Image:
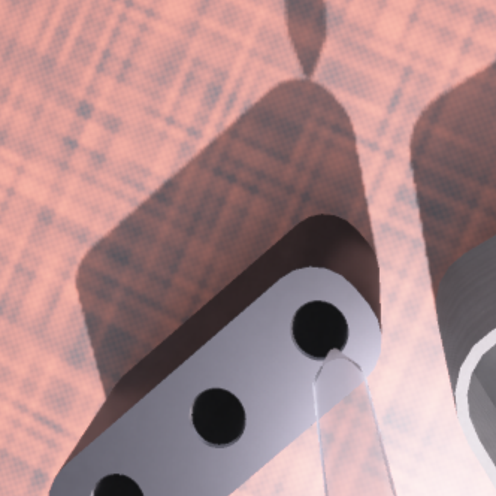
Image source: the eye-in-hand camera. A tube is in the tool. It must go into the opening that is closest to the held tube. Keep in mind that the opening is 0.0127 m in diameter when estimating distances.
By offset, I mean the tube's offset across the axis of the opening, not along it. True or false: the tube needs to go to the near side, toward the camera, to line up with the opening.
False

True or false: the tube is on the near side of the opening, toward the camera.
True

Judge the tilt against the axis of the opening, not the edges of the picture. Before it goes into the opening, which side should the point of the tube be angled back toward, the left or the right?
It should be angled back toward the right.

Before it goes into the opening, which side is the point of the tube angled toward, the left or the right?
It's angled toward the left.

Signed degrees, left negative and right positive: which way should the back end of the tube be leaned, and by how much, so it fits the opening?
-10°

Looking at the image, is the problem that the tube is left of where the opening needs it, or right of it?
It's right of it.
